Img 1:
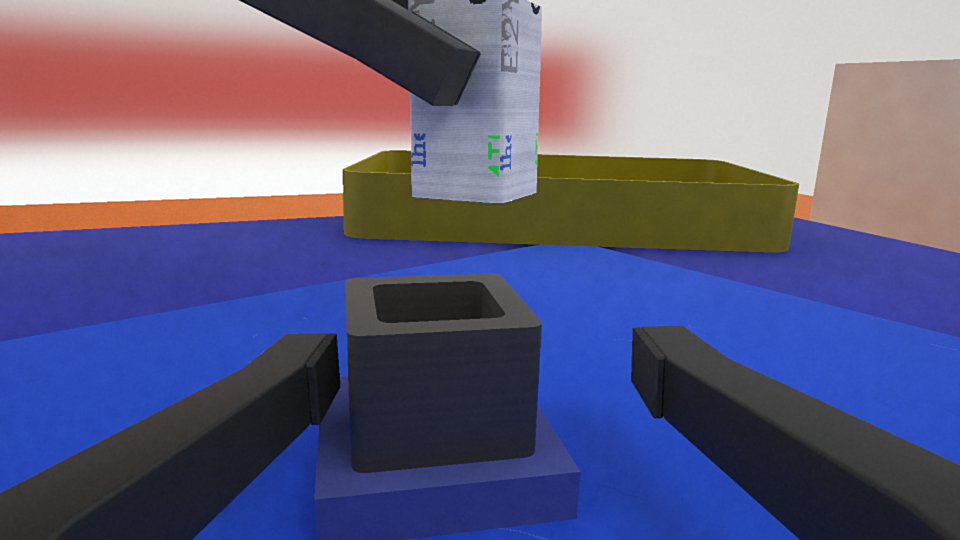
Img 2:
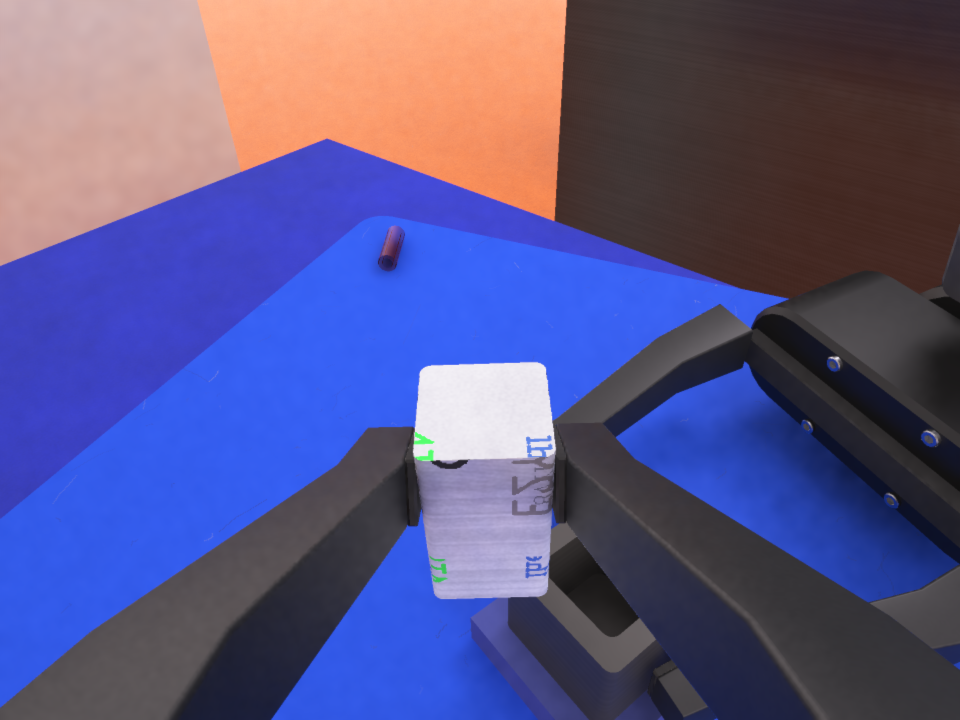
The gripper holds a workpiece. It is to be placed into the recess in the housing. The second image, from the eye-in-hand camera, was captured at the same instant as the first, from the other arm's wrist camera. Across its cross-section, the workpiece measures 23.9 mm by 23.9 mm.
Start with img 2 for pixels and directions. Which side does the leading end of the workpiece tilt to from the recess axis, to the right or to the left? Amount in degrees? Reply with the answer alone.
Right, 1 deg
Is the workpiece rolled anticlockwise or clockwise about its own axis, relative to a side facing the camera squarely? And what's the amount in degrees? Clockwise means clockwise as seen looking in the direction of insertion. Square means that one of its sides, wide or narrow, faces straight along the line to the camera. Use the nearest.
Clockwise, 1 deg
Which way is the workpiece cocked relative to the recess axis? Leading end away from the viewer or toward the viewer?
Away
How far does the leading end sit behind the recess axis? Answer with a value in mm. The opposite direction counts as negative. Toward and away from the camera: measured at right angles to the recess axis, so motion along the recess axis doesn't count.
-10
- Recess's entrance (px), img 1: [435, 299]
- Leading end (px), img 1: [476, 194]
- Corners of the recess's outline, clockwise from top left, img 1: [371, 284], [481, 280], [508, 317], [378, 323]
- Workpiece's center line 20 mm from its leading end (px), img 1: [476, 110]
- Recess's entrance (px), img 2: [609, 572]
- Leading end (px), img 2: [489, 548]
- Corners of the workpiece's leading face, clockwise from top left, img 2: [437, 505], [539, 502], [548, 596], [433, 599]
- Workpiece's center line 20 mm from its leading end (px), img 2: [487, 491]
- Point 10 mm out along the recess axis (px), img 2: [614, 547]
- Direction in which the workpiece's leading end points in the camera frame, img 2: [0.03, 0.76, 0.65]
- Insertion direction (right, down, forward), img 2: [0.02, 0.77, 0.63]
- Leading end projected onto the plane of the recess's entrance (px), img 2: [490, 593]
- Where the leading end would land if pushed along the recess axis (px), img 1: [474, 265]
